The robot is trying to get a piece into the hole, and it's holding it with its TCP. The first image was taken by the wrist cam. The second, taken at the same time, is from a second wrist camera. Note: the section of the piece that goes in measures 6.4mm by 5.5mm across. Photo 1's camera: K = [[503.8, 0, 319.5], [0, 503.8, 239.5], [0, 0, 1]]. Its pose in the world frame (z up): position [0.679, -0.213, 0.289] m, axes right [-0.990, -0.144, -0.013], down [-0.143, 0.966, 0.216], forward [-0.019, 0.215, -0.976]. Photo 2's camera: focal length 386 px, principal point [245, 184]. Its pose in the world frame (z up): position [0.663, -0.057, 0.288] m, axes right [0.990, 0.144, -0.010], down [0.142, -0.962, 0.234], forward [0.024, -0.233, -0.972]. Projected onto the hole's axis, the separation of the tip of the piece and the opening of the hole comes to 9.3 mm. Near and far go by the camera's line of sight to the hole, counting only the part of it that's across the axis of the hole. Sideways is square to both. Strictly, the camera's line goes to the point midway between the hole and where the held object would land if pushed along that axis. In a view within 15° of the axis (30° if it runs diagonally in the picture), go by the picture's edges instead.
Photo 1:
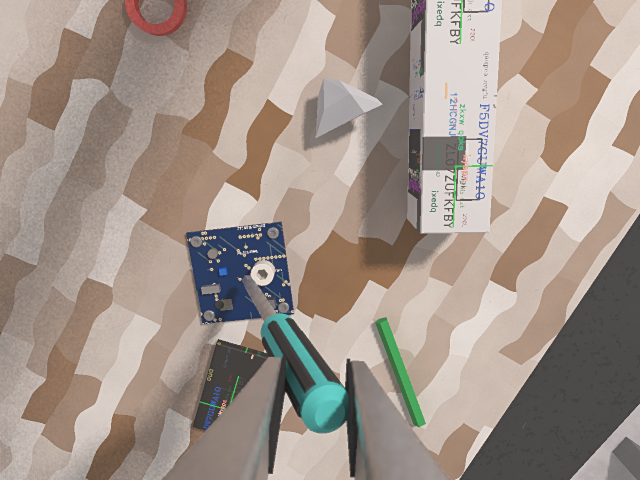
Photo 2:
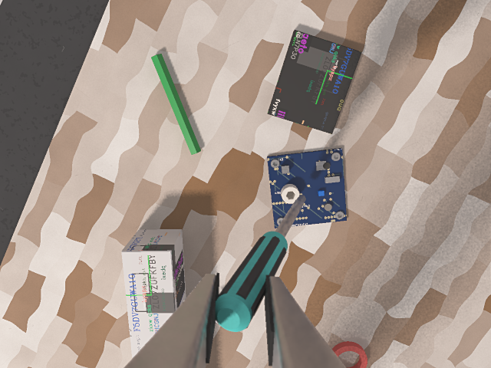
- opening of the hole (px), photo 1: [261, 275]
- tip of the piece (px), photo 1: [247, 280]
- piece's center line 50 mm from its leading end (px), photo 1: [263, 307]
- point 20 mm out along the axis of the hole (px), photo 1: [257, 285]
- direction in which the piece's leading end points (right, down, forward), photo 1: [-0.29, -0.17, 0.94]
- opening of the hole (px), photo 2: [290, 195]
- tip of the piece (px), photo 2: [301, 198]
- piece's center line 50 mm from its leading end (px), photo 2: [287, 222]
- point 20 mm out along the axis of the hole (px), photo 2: [293, 202]
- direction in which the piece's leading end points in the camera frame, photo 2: [0.31, -0.26, 0.92]
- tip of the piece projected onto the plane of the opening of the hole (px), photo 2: [300, 195]
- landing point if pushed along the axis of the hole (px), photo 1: [249, 275]

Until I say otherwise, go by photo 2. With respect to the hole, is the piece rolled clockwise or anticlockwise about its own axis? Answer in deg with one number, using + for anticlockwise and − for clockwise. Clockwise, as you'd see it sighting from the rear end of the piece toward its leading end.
-9

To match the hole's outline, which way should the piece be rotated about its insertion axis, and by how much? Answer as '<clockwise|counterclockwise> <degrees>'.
counterclockwise 9

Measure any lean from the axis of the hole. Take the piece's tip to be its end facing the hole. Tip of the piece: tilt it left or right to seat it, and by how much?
Left by 17°

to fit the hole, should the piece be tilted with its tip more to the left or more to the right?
left

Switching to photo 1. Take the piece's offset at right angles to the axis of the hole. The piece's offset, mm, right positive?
-6.1 mm

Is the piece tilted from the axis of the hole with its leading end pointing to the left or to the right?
left

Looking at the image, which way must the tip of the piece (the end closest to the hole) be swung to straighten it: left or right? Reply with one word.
right
